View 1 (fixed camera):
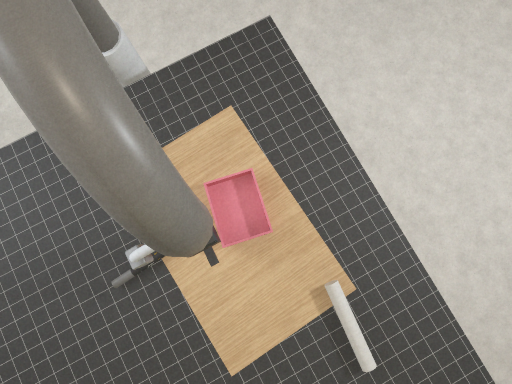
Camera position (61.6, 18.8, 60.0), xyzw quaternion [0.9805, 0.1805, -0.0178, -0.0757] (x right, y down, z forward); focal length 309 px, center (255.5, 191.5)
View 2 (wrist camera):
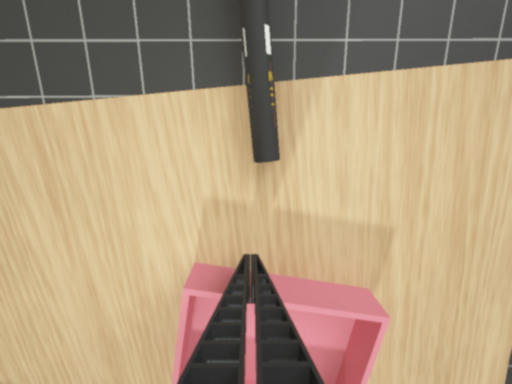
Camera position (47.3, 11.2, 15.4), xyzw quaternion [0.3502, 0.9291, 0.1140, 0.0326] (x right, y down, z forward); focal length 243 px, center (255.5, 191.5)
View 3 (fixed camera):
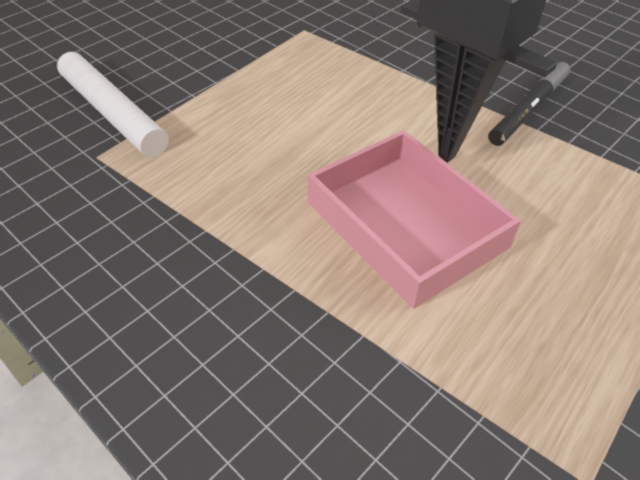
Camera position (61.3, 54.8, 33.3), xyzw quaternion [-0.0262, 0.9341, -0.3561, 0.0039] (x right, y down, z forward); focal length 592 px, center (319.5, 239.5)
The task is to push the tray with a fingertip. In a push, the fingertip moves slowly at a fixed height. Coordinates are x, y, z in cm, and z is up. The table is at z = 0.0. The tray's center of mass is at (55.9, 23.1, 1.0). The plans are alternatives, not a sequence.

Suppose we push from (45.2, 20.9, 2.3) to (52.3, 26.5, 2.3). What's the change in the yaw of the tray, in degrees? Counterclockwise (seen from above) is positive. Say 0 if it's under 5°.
-26

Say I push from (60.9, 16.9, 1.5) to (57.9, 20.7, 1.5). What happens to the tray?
It slides along with almost no turn.

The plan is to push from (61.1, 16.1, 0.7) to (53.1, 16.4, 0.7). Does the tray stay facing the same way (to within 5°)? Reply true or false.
false

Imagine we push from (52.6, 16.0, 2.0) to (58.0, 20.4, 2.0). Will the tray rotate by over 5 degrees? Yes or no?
Yes
